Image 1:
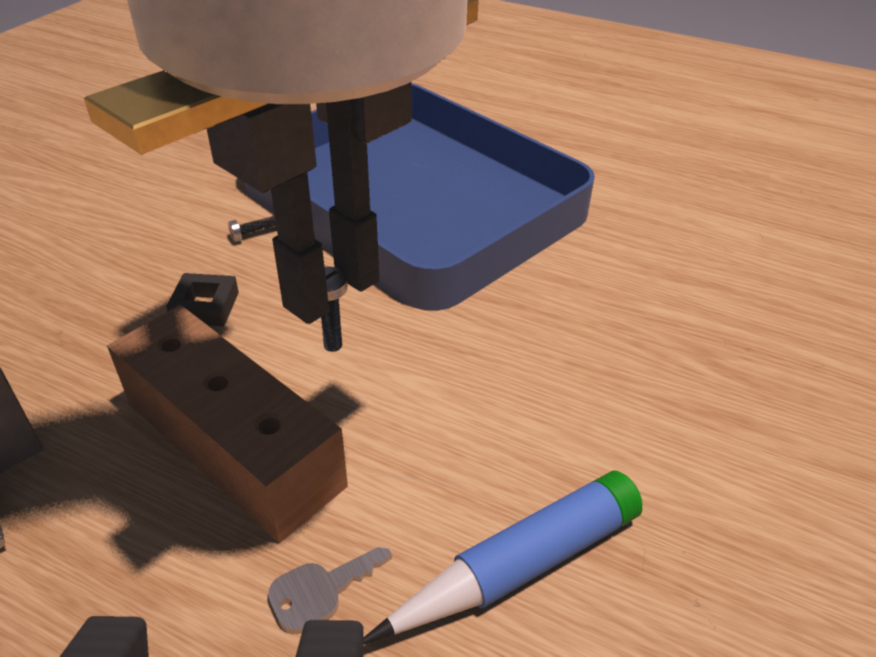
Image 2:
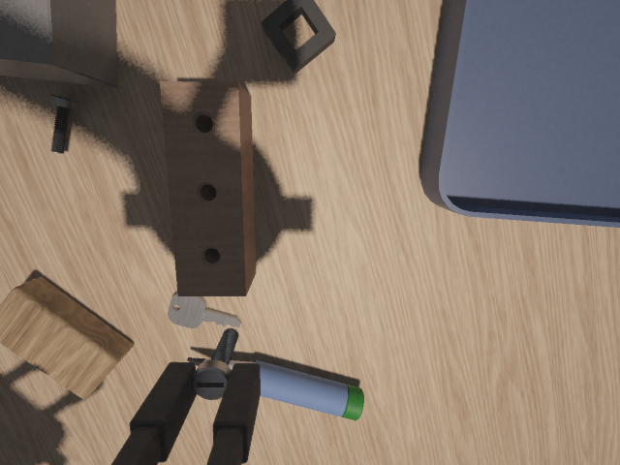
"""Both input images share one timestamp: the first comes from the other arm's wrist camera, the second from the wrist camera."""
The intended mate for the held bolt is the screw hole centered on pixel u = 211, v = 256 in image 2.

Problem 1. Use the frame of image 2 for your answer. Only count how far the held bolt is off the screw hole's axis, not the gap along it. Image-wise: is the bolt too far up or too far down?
Too far down

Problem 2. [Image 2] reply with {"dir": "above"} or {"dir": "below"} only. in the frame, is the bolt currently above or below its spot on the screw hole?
{"dir": "below"}

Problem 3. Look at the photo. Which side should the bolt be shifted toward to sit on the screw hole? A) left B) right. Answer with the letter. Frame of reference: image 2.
A

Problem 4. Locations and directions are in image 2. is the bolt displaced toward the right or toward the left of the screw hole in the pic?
toward the right

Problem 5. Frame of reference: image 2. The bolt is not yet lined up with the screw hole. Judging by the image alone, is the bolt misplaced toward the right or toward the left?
Toward the right
